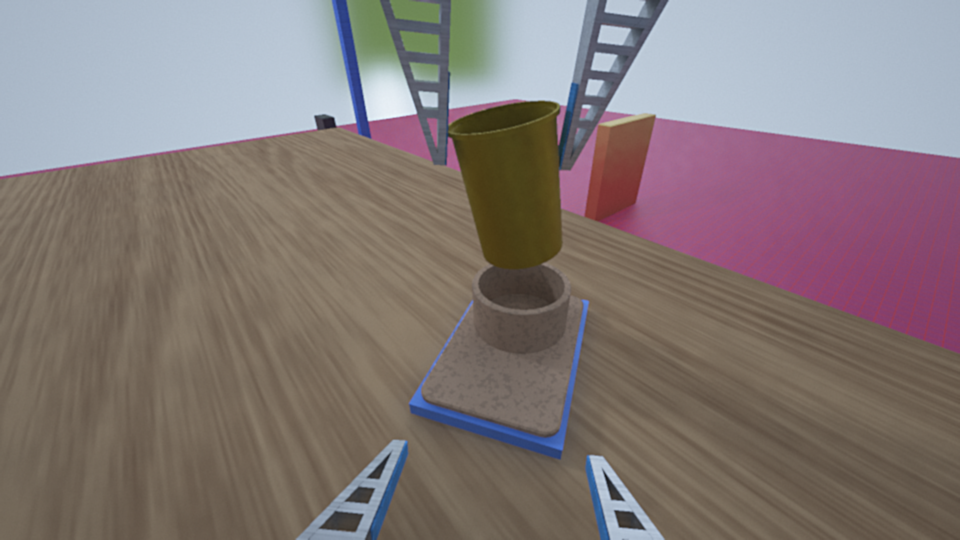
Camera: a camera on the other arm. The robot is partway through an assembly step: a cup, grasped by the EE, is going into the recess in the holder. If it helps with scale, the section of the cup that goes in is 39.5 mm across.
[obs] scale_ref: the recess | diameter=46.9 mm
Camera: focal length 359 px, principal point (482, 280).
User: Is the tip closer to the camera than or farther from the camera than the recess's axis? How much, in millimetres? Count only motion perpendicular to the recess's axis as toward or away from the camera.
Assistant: closer, 5 mm
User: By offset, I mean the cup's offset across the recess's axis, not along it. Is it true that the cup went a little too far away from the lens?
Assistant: No
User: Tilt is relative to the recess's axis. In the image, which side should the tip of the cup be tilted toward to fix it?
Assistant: Left
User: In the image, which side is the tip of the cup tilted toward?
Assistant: Right
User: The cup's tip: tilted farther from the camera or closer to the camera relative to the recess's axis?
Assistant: farther
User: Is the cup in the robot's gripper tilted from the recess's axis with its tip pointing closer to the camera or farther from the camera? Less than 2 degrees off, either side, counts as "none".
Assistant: farther
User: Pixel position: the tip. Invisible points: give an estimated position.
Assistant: (522, 246)
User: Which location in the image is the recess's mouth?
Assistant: (521, 282)
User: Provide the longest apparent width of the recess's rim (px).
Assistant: 86 px
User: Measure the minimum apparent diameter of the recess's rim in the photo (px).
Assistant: 49 px
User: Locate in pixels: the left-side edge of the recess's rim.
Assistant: (478, 280)
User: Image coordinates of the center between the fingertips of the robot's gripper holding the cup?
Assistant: (503, 165)
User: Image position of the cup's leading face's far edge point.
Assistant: (522, 227)
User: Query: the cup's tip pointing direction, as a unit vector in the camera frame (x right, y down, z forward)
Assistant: [0.20, 0.80, 0.57]
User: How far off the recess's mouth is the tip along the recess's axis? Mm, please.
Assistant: 25 mm
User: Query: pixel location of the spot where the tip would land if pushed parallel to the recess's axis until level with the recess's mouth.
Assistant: (520, 287)
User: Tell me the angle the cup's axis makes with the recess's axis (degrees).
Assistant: 10 degrees
